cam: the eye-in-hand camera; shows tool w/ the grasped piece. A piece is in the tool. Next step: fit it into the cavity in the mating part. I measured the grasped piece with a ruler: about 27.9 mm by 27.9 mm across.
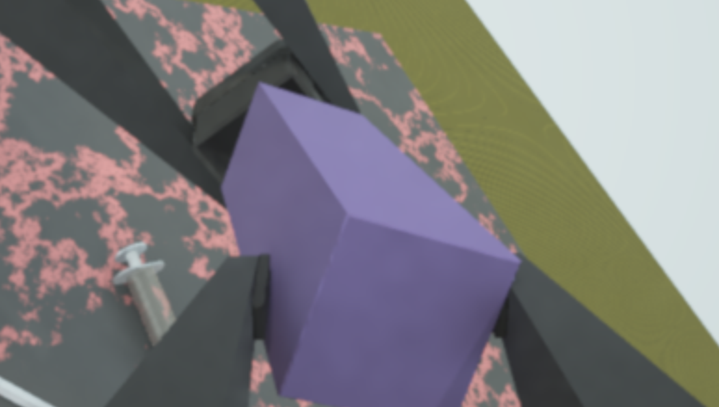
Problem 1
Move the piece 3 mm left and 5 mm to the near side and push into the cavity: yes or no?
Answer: No. That move goes the wrong way. Swing the piece's back end 7° left and 3° to the far side, pivoting on its tip. Roll it 33° clockwise, as seen from its back end. Shift the piece 3 mm left and 5 mm to the far side. Then push it straight in.

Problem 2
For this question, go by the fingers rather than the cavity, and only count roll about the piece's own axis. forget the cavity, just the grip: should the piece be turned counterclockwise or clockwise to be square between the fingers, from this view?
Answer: counterclockwise

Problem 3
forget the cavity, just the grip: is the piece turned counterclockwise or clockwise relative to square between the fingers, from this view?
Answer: clockwise

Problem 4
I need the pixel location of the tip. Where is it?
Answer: (292, 150)

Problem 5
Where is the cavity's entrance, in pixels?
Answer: (279, 156)

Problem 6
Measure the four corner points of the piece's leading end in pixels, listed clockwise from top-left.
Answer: (258, 82), (361, 114), (324, 215), (221, 187)

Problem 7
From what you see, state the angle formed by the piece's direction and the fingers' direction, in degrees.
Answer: 14

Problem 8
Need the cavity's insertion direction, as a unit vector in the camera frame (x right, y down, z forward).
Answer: [-0.12, -0.26, 0.96]

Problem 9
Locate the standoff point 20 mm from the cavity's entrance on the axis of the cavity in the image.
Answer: (284, 186)

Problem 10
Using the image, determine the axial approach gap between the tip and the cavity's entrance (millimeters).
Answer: 11

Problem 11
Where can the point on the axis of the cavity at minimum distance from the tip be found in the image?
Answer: (282, 171)

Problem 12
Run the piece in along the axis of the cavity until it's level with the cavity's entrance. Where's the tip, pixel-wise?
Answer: (289, 136)
